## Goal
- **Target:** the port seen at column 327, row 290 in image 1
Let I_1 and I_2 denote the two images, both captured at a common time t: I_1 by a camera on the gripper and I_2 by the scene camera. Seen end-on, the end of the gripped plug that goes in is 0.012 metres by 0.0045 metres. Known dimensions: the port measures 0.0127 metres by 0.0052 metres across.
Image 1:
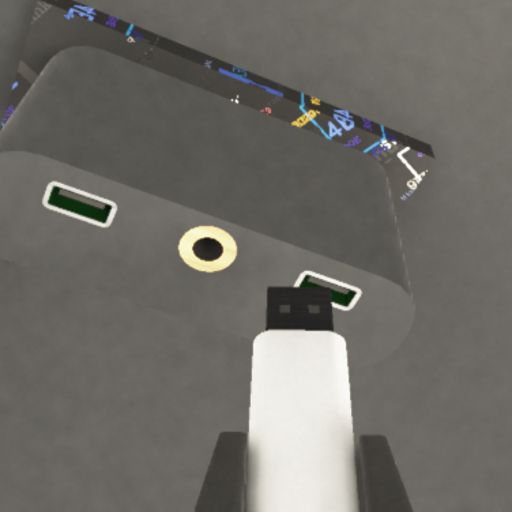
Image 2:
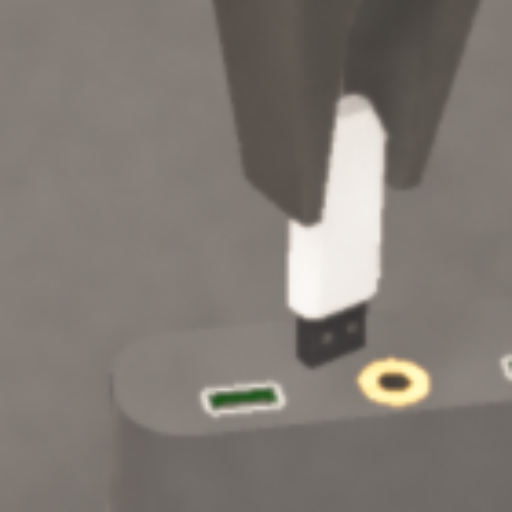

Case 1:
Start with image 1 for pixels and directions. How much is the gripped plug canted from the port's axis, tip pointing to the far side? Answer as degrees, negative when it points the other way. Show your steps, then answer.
Tip at (298, 294)
30 mm back along its center line: (300, 437)
If it were straight, that would be at (300, 431)
The difference has a component of 6.7 px to the far side
At about 4.27 px/mm, that's 6.7 / 4.27 = 1.6 mm
Its rear end leans asin(1.6 / 30) = 3° that way, so its tip points to the near side
Answer: -3
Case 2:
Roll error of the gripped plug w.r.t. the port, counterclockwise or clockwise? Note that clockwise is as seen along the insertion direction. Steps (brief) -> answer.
Across its tip, its midline runs from (267, 293) to (330, 295)
Matched to the port, that would run from (269, 285) to (327, 303)
So it's rolled about 23° counterclockwise
Answer: counterclockwise
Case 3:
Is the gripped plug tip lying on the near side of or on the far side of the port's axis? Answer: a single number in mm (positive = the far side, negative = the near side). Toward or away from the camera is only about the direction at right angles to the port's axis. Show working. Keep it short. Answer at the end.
Image 1: tip at (298, 294), port at (327, 290)
Image 2: tip at (330, 353), port at (243, 398)
Let g be the gap along the axis, d the offset away from image 1's camera, and s the offset to the right in image 1
s ≈ -5.8 mm
In image 1 it looks 0.4 mm out along the axis: 0.68 g + 0.73 d + 0.02 s = 0.4
In image 2 it looks 14.8 mm across the axis (right is positive): -0.66 d - 0.75 s = 14.8
Solving: g = 17.8 mm, d = -15.8 mm
Answer: -15.8
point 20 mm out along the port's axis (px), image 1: (331, 361)
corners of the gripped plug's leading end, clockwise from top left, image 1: (267, 285), (330, 286), (329, 303), (267, 302)
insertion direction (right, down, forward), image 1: [0.01, -0.49, 0.87]
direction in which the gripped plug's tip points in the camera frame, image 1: [0.01, -0.53, 0.85]
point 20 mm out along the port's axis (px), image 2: (248, 311)
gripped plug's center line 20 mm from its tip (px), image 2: (334, 257)
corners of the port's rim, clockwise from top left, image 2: (205, 393), (273, 386), (280, 404), (211, 411)
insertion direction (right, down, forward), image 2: [-0.03, 0.73, 0.69]
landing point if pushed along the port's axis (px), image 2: (323, 431)
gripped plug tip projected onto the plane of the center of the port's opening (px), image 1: (298, 235)
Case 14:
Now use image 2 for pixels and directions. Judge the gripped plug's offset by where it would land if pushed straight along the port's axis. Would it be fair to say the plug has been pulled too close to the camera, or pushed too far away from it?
pulled
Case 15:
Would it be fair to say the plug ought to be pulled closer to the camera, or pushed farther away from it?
pushed
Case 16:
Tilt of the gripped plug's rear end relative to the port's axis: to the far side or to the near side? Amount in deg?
2° to the far side
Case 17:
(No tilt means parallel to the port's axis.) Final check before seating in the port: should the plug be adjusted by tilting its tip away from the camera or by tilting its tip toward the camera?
It should be adjusted by tilting its tip 2° away from the camera.
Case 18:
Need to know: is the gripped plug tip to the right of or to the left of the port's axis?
right
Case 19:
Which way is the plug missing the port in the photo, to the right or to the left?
It's missing it to the right.
